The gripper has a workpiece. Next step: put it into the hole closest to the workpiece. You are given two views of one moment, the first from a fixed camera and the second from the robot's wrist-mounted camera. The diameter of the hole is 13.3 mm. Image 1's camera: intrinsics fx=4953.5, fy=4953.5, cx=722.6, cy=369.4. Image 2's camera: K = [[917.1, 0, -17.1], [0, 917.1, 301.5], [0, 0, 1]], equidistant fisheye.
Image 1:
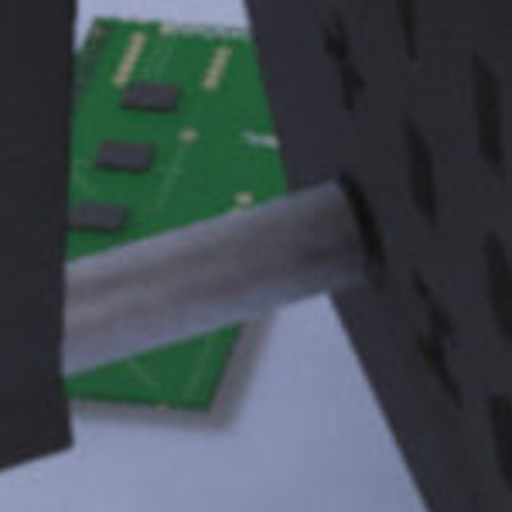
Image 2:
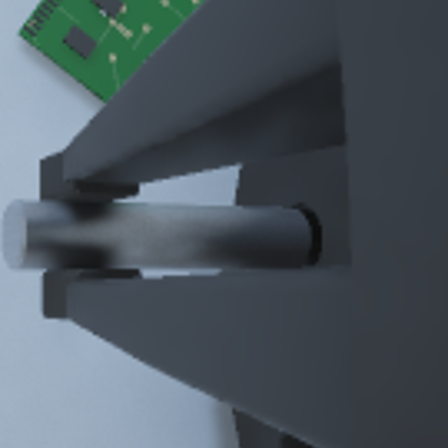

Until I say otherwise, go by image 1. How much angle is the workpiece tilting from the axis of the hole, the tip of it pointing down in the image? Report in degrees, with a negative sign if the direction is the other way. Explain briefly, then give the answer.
Tip at x=351, y=231
30 mm back along its center line: x=123, y=302
If it were straight, that would be at x=123, y=302
The difference has a component of 0.4 px up in the image
At about 8.21 px/mm, that's 0.4 / 8.21 = 0.0 mm
Its rear end leans asin(0.0 / 30) = 0° that way
So: 0
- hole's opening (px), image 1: x=361, y=228
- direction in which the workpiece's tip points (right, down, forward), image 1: [0.91, -0.30, 0.30]
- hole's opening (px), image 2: x=300, y=239
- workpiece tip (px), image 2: x=295, y=239
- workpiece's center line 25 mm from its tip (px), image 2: x=194, y=237
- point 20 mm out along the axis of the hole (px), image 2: x=221, y=238
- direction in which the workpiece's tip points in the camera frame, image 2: [0.96, -0.02, 0.30]
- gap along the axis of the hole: 1.3 mm
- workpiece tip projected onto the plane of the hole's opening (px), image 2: x=300, y=239
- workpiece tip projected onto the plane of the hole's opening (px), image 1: x=361, y=228
